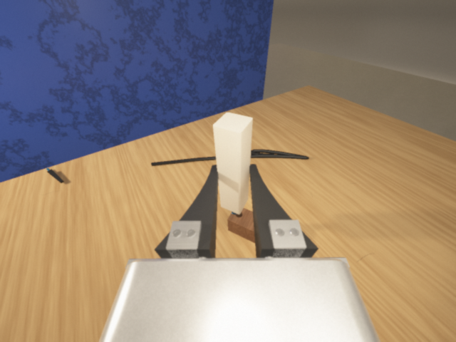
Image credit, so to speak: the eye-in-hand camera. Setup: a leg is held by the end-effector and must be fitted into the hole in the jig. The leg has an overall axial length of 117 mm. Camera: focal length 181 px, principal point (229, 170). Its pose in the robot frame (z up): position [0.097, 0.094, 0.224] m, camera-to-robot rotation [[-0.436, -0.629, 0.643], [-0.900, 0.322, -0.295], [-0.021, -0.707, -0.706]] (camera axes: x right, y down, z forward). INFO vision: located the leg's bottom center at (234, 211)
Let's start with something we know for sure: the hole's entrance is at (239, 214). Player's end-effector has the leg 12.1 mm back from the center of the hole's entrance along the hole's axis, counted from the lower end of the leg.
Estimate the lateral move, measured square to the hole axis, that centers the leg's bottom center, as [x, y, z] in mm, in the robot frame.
[1.4, -6.5, 0.0]
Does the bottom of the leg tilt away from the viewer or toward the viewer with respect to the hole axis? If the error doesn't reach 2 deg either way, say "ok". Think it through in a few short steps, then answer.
If it were straight, the leg would be seen about 32° from end-on
It's seen about 32° from end-on
Its upper end leans 32 - 32 = 0°
=> ok
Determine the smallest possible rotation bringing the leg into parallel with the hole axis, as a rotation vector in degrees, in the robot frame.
[0, 0, 0]
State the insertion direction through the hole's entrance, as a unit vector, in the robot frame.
[0.00, 0.00, -1.00]
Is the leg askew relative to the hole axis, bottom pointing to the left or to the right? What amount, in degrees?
1 deg right
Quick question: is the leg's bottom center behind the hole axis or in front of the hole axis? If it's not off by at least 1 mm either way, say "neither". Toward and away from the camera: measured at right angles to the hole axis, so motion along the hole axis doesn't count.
In front
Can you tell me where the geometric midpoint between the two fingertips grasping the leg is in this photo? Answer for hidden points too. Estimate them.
(234, 166)
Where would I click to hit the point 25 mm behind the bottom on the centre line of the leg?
(234, 199)
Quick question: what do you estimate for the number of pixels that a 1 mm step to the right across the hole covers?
0.8
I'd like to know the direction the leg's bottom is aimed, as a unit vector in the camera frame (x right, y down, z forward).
[0.03, 0.71, 0.71]
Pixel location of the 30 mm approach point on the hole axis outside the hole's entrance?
(239, 199)
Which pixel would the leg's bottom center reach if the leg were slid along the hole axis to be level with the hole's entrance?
(234, 217)
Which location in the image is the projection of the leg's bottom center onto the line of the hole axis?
(239, 208)
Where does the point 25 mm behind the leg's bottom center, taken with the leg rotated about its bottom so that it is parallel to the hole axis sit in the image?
(234, 199)
